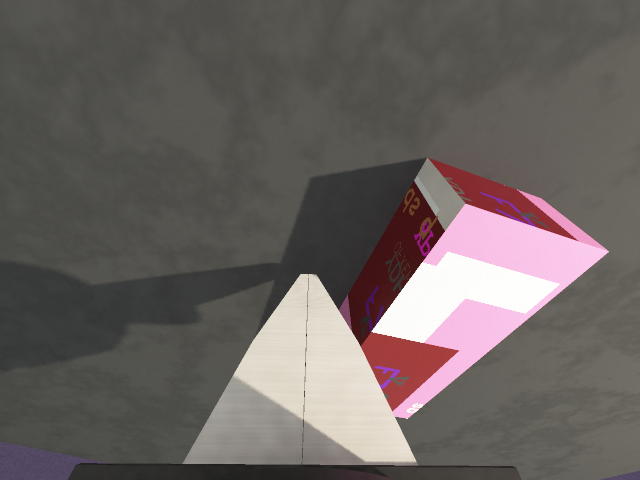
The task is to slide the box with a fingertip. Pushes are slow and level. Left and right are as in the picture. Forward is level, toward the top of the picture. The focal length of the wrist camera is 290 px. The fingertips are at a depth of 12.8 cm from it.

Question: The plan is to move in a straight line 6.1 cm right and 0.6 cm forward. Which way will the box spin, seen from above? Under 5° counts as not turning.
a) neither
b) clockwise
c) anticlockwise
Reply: b

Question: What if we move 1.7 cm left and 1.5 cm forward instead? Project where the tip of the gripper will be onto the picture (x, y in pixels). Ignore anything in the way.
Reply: [266, 253]

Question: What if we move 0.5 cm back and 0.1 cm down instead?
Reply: [308, 285]
